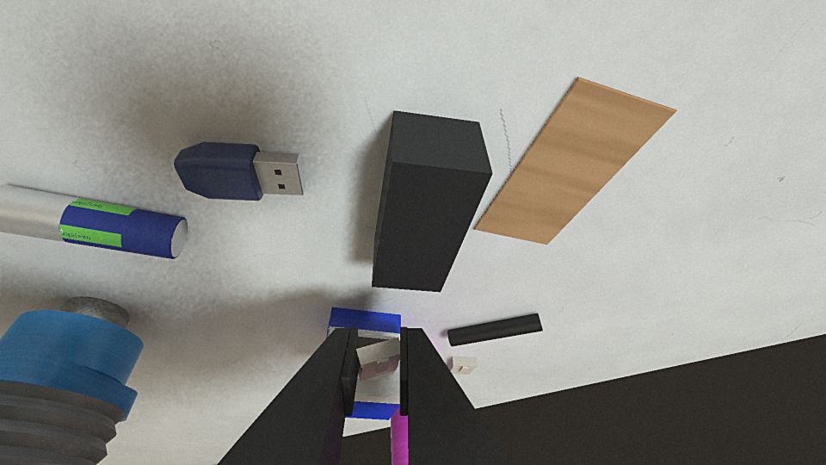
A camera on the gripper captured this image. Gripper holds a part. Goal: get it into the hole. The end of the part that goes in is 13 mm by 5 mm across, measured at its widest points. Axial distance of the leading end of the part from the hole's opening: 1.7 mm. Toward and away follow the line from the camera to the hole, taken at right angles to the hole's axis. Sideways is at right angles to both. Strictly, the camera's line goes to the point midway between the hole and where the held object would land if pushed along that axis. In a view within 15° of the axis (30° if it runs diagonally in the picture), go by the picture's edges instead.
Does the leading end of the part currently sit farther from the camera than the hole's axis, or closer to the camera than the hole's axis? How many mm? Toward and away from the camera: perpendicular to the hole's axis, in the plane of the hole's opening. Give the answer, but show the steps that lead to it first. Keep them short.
Leading end at (376, 369), hole at (375, 345)
Gap along the axis ≈ 1.7 mm
Pushed straight in, it lands at (375, 370)
Its miss has a component of 23.0 px closer to the camera
Scale that way ≈ 2.7 px/mm
Offset = 23.0 / 2.7 = 8.5 mm
Answer: closer, 8.5 mm
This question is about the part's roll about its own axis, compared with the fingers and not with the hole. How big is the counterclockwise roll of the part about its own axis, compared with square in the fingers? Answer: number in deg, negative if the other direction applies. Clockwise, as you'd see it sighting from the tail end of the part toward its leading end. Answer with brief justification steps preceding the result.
Across its leading end, its midline runs from (358, 374) to (393, 363)
Square in the fingers, that would run from (357, 368) to (394, 370)
So it's rolled about 20° counterclockwise
Answer: 20
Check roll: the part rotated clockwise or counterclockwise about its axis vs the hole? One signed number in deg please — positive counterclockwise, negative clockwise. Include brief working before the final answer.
Across its leading end, its midline runs from (358, 374) to (393, 363)
Matched to the hole, that would run from (357, 368) to (394, 369)
So it's rolled about 19° counterclockwise
Answer: 19
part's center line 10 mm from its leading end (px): (379, 356)
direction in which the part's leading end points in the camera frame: [-0.14, 0.69, 0.71]
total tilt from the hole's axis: 6°
